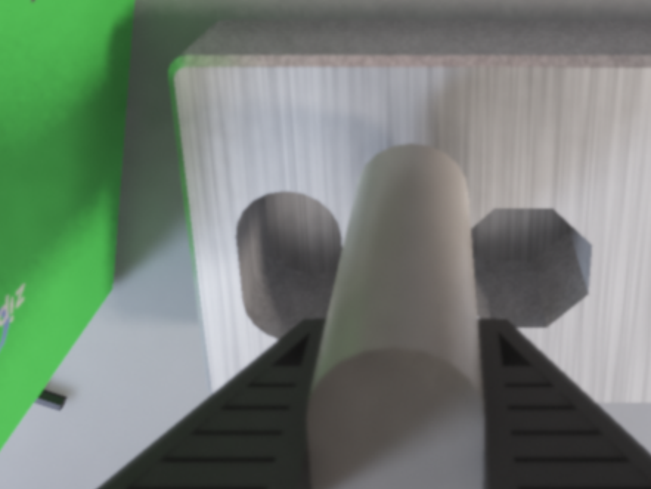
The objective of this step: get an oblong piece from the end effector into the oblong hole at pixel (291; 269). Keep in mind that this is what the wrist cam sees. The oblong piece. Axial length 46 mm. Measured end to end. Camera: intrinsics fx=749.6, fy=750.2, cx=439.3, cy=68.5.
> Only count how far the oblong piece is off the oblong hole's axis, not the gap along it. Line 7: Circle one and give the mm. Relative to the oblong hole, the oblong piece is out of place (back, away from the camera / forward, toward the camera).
Forward, toward the camera, 18 mm
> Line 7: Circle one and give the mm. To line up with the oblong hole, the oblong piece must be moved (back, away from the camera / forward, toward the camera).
Back, away from the camera, 18 mm
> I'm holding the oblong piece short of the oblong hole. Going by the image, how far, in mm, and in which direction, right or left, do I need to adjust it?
19 mm, left
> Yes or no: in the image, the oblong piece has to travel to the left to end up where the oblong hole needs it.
Yes
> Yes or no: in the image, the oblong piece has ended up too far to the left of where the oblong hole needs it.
No
